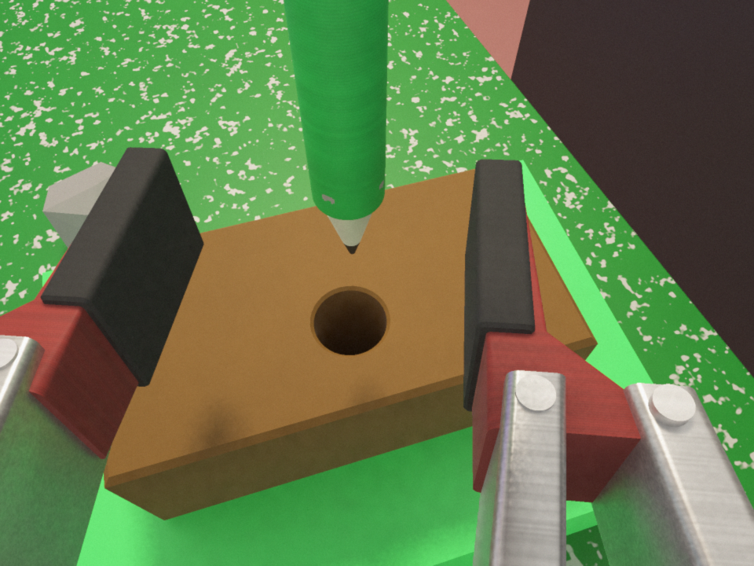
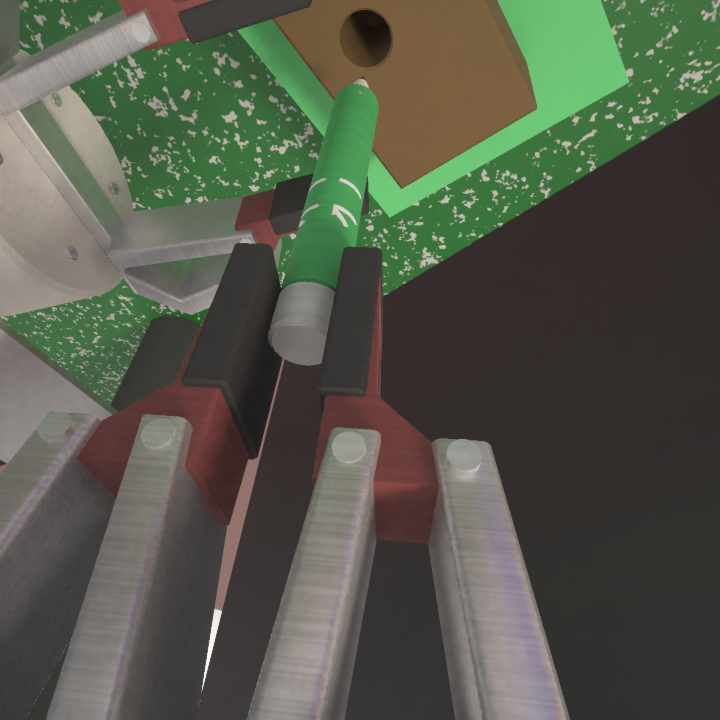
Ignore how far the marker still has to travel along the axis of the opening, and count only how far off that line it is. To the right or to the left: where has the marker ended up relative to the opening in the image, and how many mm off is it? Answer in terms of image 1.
To the right, 1.7 mm

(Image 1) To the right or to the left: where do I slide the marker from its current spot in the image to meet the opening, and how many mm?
To the left, 1.7 mm

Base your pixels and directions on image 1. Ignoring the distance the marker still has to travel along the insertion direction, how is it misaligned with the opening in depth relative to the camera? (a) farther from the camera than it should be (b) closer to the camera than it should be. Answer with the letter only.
a

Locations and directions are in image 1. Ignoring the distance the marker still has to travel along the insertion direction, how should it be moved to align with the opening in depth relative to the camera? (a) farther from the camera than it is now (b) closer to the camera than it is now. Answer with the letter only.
b

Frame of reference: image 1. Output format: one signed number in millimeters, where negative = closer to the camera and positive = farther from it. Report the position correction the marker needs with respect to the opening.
-1.4
